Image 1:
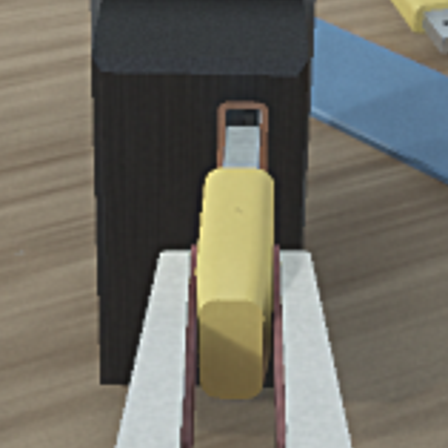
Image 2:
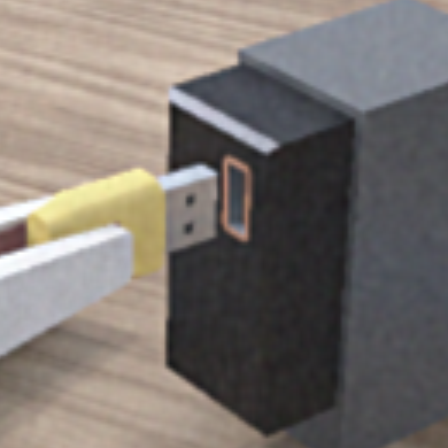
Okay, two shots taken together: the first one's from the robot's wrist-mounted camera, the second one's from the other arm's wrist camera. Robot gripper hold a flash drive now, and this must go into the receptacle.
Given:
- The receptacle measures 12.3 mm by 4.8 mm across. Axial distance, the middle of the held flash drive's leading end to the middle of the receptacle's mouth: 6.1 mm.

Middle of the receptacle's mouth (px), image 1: [242, 146]
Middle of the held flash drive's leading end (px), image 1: [243, 163]
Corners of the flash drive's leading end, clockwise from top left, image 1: [226, 125], [260, 125], [260, 201], [226, 200]
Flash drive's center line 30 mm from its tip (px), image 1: [233, 324]
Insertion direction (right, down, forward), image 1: [0.00, -0.42, 0.91]
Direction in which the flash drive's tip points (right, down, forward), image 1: [0.04, -0.40, 0.91]
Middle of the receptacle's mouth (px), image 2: [236, 198]
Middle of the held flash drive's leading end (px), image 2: [209, 200]
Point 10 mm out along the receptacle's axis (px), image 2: [190, 215]
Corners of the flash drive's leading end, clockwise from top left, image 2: [201, 163], [217, 173], [216, 237], [200, 227]
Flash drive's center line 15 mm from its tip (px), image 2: [136, 224]
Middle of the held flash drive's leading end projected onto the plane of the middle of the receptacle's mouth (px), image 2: [237, 190]
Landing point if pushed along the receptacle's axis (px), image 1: [243, 135]

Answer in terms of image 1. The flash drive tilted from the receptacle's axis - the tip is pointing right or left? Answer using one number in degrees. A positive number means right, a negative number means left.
2.3

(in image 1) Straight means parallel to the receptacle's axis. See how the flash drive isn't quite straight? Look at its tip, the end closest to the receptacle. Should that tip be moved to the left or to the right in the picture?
Left

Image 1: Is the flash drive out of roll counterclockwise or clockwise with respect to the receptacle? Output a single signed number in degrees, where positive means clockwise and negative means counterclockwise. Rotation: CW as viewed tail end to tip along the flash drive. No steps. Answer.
-1.2

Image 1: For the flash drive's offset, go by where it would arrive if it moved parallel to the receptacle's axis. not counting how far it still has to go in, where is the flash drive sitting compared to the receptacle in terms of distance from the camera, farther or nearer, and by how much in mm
nearer, 2 mm

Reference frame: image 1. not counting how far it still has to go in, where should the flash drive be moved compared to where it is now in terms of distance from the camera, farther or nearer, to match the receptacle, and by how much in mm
farther, 2 mm

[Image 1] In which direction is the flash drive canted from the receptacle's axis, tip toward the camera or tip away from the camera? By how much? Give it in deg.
Away, 0.8°

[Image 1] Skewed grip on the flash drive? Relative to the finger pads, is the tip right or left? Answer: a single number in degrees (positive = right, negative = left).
2.3
